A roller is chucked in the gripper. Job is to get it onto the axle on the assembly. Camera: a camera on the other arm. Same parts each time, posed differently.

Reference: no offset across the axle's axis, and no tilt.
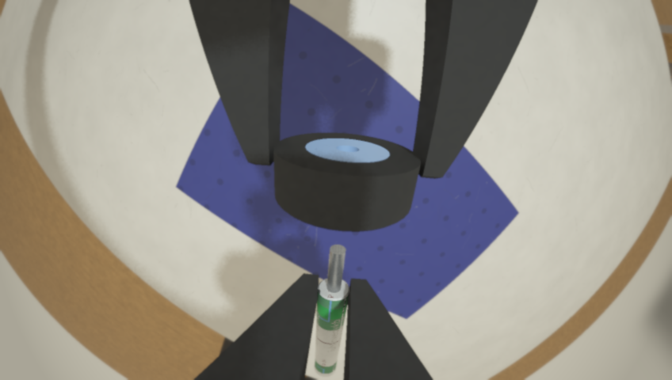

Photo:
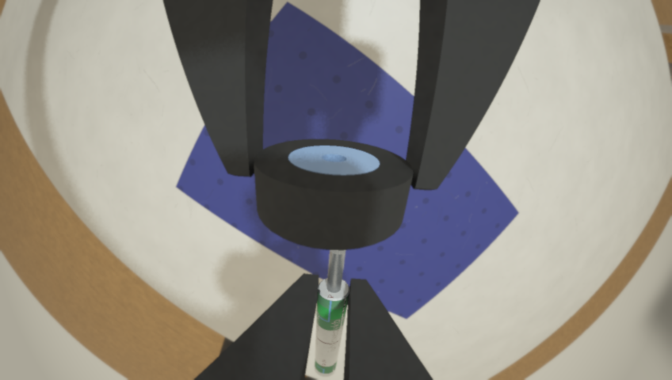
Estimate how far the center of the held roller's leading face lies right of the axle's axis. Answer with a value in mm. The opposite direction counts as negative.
-3.5

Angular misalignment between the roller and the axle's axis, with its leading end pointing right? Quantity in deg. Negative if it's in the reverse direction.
0
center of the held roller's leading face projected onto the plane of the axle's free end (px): (326, 259)
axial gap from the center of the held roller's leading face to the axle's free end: 20.5 mm

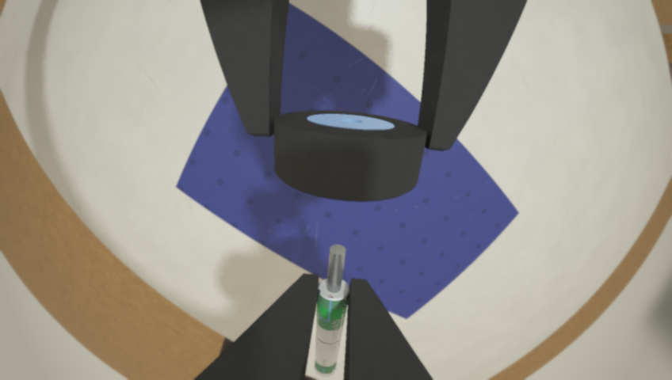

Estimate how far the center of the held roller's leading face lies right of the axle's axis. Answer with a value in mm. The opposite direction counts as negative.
0.2

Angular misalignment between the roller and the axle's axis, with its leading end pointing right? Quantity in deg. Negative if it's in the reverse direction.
0
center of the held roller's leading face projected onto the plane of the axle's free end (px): (338, 250)
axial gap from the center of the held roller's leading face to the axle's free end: 30.1 mm

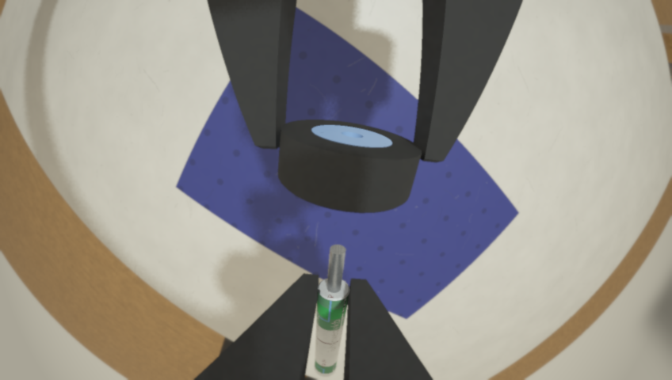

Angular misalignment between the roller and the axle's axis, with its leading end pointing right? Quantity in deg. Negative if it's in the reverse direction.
-4
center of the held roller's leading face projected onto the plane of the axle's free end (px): (338, 243)
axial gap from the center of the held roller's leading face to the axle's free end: 25.2 mm

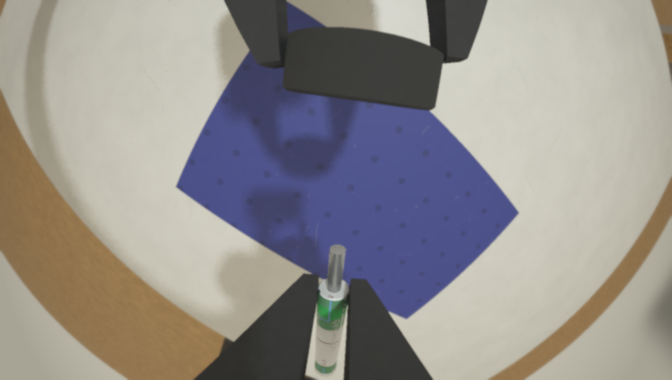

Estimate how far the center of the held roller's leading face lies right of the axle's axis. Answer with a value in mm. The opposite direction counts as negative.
1.7

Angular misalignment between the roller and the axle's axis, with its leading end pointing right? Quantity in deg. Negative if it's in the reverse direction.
-2
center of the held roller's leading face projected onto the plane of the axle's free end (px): (342, 247)
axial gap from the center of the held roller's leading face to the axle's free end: 52.0 mm

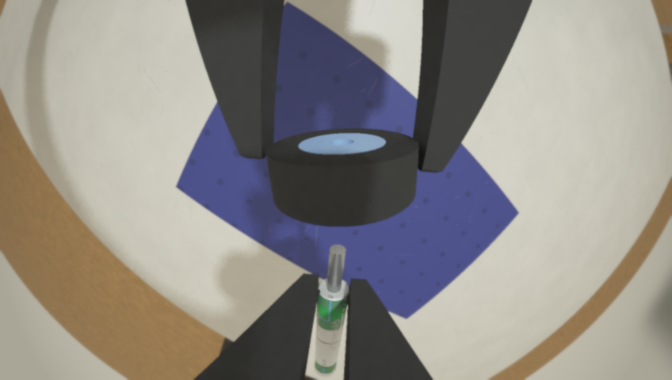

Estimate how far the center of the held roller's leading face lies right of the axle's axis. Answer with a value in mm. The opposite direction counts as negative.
0.1

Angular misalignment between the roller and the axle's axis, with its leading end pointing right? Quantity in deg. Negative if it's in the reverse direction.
8
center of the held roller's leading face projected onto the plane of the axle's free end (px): (337, 252)
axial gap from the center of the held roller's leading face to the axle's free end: 24.1 mm

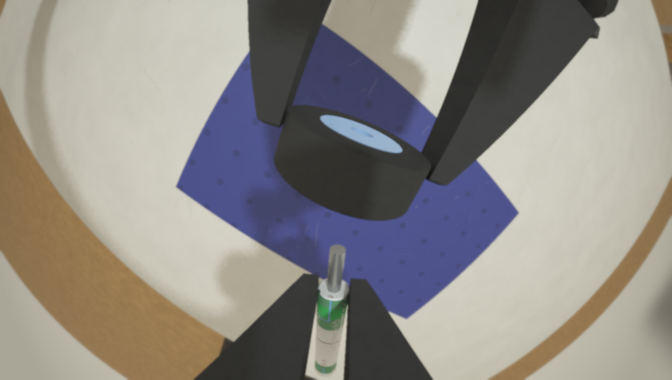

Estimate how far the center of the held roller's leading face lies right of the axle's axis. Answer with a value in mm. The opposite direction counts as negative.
-0.6

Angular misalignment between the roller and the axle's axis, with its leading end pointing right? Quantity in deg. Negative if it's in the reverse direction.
-16
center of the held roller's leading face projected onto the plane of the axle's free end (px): (336, 251)
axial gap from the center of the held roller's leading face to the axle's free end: 27.8 mm

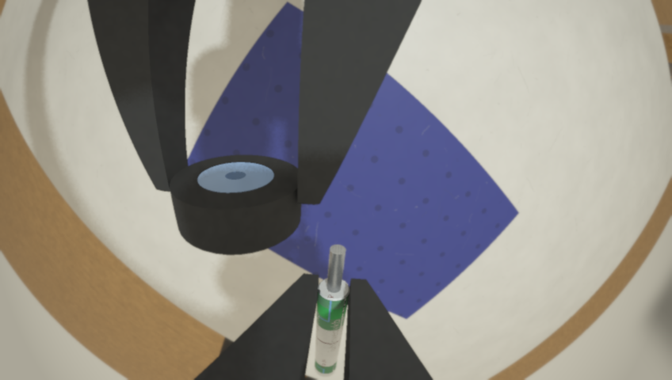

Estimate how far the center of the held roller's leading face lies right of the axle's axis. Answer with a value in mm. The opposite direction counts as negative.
-34.0

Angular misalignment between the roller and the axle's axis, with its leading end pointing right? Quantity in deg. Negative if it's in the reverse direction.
-1
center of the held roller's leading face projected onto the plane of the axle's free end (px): (242, 243)
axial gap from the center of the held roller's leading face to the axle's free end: 11.6 mm
